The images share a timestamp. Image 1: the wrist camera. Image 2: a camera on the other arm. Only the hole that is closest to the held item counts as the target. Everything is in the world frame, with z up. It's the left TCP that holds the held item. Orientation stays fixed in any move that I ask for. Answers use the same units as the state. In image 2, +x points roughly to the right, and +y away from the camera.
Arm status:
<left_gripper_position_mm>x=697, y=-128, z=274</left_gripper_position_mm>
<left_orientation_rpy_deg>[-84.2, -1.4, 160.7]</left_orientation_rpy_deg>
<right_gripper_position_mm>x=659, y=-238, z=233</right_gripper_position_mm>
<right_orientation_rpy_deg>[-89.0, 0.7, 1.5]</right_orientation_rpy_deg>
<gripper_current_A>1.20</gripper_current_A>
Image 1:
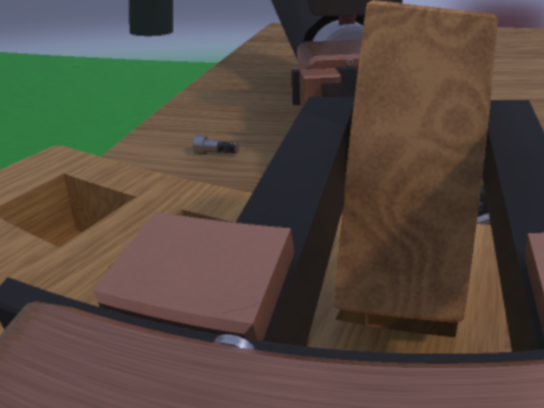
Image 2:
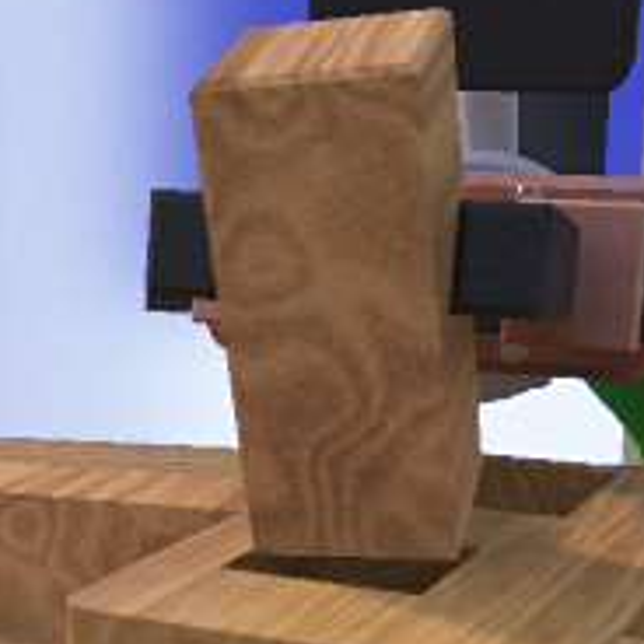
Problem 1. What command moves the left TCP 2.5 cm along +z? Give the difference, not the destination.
x=0, y=0, z=25
